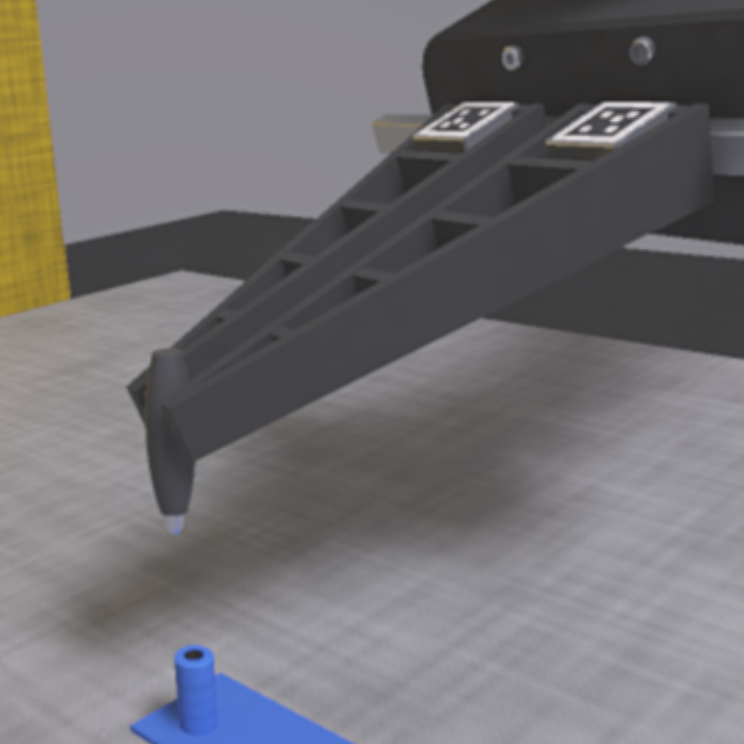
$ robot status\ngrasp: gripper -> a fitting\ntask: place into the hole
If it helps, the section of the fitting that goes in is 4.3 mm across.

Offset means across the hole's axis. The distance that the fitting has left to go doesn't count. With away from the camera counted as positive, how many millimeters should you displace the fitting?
-5.5 mm

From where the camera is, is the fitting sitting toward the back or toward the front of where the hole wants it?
back

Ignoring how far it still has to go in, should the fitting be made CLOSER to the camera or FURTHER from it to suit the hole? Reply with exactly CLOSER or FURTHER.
CLOSER

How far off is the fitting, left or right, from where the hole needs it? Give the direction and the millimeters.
2.2 mm left

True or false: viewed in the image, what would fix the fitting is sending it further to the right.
True

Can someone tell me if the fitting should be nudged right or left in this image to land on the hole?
It should be nudged right.
